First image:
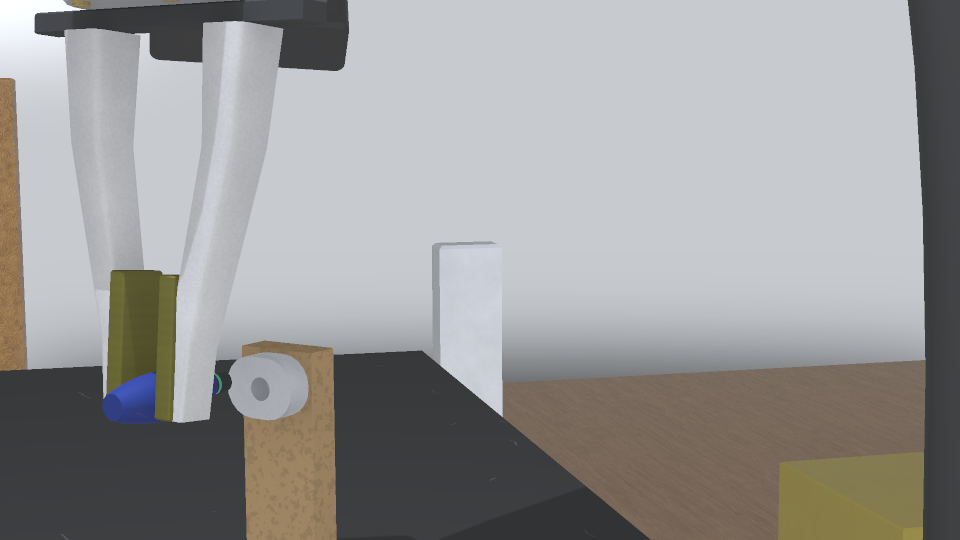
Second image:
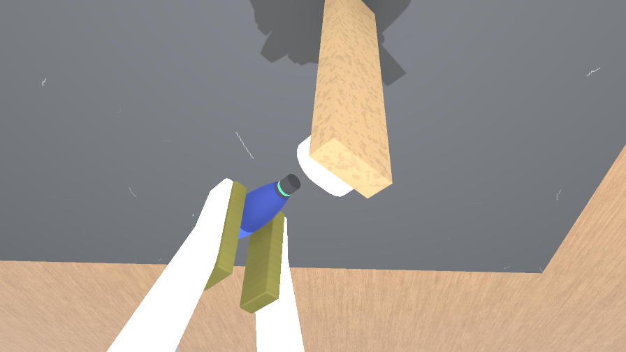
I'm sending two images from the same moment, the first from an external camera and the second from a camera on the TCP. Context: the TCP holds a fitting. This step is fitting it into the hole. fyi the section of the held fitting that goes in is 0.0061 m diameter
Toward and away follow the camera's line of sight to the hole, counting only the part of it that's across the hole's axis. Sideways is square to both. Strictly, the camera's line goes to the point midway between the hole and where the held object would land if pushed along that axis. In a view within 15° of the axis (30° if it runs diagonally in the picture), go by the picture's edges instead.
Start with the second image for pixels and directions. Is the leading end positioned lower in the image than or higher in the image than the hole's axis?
higher
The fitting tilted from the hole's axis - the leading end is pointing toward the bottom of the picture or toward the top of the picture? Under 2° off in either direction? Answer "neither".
neither
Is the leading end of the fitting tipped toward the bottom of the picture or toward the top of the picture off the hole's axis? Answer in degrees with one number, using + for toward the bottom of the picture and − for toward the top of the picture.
0
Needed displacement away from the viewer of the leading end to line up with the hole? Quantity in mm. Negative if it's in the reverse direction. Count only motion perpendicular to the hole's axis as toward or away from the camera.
5.8
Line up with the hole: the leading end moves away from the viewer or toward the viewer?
away
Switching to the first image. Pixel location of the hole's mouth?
(260, 389)
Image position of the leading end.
(224, 381)
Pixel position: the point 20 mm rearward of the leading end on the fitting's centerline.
(174, 392)
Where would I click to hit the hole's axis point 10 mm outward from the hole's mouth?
(237, 395)
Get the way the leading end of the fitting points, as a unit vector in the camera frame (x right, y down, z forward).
[0.54, -0.10, 0.84]
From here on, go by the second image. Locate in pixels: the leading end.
(294, 181)
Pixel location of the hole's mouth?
(324, 169)
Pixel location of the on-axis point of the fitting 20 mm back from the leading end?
(259, 207)
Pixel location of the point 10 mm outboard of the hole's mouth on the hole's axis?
(305, 183)
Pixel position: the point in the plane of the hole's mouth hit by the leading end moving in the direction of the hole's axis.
(312, 167)
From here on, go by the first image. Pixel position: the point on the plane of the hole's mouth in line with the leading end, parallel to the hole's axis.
(245, 375)
